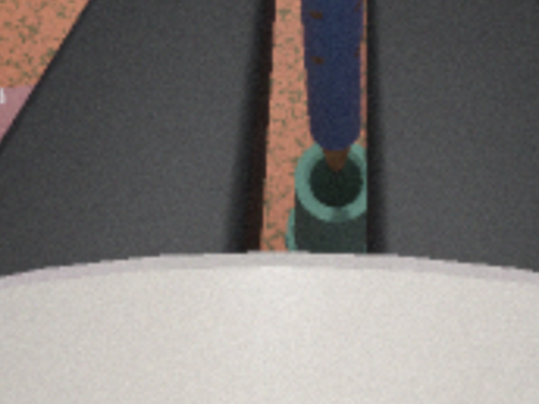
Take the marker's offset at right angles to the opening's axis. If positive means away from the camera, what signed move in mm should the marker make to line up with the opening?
+1.4 mm

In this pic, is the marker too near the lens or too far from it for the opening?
Too near

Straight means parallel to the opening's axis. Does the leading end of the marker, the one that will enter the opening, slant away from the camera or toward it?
toward

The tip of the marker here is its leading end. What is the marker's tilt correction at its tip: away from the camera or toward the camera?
The tip needs 5.6° away from the camera.

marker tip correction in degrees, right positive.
-3.5
